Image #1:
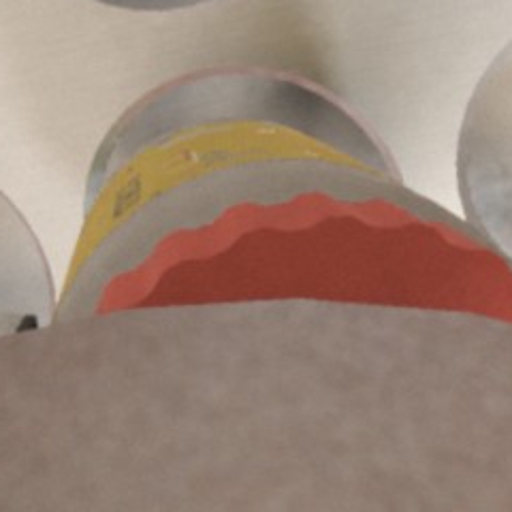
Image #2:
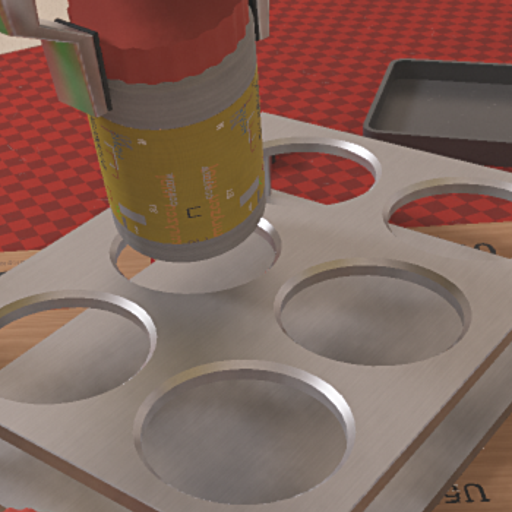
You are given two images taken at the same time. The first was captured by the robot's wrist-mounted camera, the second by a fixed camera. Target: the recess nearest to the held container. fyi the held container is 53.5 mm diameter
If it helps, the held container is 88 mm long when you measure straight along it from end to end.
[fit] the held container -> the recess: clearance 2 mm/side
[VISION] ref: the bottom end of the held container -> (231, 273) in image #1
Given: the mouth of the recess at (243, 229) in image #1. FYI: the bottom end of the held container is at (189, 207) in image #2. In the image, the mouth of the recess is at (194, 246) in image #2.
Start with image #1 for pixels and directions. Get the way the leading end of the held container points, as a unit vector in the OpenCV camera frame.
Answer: [-0.15, -0.18, 0.97]
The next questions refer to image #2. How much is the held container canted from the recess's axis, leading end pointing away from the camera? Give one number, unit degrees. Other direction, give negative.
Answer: 18
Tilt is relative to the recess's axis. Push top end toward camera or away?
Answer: away
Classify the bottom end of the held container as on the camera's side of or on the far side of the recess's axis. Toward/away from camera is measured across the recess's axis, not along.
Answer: Far side
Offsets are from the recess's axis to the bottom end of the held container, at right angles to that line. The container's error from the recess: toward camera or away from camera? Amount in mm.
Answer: Away from camera, 1.6 mm.
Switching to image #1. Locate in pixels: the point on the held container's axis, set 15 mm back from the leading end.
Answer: (241, 296)
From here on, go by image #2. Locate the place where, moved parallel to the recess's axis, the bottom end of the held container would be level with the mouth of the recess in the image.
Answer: (191, 244)
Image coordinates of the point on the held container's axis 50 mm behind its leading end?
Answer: (171, 96)
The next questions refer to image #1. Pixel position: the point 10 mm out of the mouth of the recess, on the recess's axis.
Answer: (235, 251)
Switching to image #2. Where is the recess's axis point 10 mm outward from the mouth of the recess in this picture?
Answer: (193, 221)
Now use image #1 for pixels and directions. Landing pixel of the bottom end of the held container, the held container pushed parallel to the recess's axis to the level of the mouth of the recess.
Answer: (244, 240)
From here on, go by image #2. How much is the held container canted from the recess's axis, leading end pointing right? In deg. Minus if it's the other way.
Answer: 4
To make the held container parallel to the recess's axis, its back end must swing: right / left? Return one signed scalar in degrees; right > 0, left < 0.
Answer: 4
